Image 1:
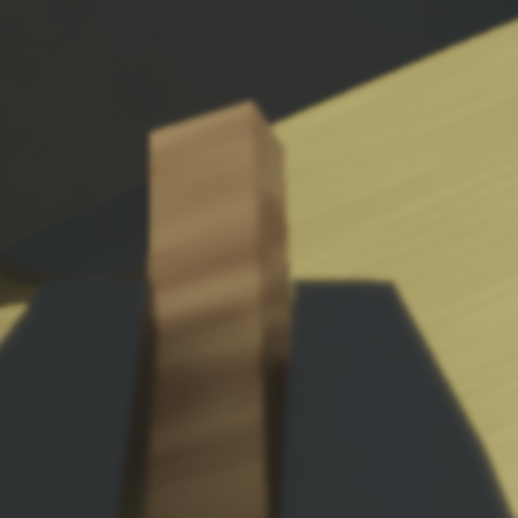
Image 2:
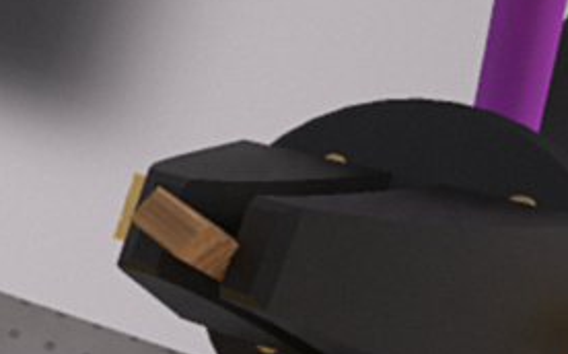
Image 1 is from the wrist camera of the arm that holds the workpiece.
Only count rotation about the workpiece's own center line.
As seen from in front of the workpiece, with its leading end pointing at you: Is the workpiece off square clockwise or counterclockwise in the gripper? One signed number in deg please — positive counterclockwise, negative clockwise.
-22
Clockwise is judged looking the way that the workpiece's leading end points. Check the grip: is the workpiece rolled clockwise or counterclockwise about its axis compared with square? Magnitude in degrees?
22° counterclockwise
